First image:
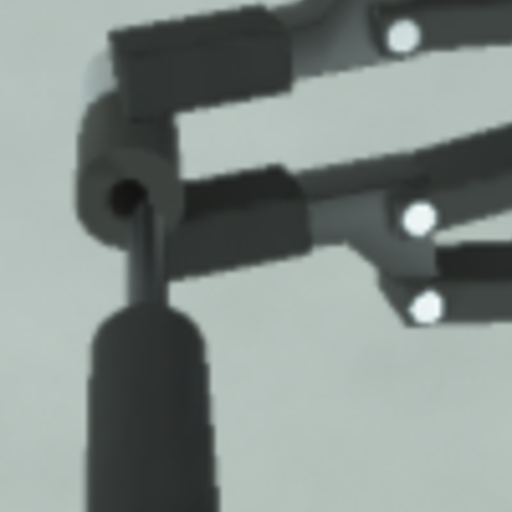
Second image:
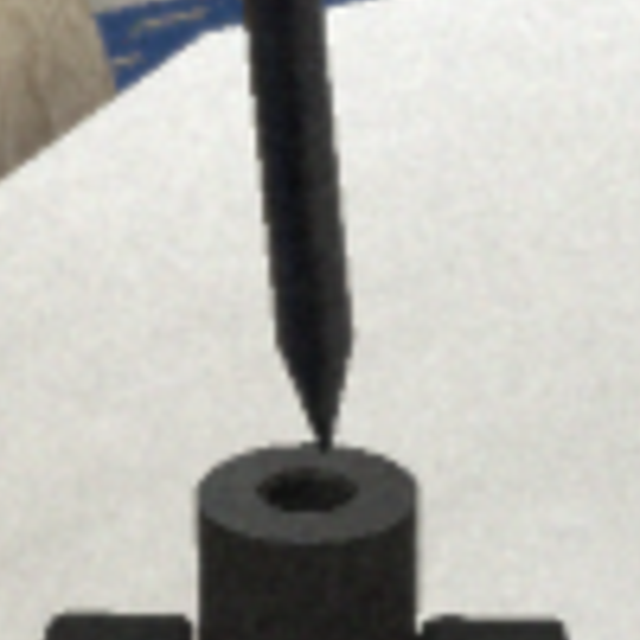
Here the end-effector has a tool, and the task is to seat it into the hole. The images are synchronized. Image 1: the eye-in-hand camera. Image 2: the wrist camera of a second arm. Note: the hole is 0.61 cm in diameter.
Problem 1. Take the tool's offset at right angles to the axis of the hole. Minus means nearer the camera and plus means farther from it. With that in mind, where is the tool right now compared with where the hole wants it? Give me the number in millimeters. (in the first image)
-1.6 mm
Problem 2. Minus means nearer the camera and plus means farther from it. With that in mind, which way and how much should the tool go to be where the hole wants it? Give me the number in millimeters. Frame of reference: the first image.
+1.6 mm
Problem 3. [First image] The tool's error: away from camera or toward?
Toward the camera.
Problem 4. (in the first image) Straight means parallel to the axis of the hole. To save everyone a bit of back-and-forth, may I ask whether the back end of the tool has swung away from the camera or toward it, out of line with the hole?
Away
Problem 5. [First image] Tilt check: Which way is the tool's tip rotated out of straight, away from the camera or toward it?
The tip is rotated 5° toward the camera.
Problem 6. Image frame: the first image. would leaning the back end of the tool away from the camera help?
no
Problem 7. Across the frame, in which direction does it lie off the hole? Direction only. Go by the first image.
right
